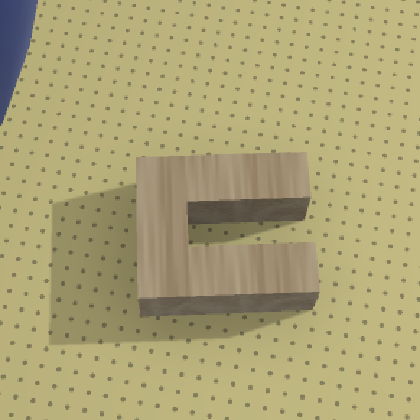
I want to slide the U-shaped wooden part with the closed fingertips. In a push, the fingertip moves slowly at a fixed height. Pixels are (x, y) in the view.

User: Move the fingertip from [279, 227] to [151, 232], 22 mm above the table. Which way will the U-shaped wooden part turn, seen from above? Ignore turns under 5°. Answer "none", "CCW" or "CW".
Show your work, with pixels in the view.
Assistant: In the view, it goes mostly left.
The center of mass is at [216, 234]. Projected to the push's height, it's at [217, 230].
The push's line passes through the center of mass.
Pushing left, through the center of mass, slides it with almost no turn.
Answer: none
